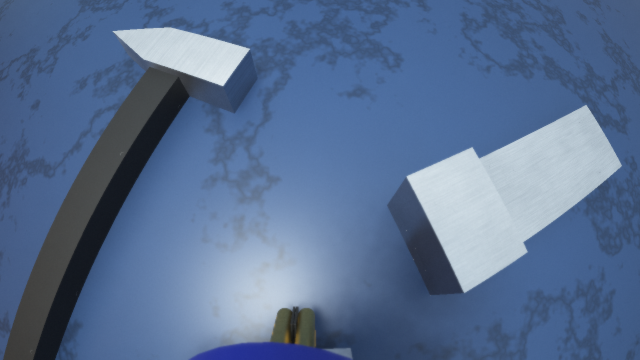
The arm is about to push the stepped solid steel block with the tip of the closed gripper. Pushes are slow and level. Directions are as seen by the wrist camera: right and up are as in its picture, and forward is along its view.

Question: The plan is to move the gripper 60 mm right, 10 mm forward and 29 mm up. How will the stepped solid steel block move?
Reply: It slides along with almost no turn.

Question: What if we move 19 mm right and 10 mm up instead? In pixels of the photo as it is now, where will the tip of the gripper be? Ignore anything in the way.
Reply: (343, 301)
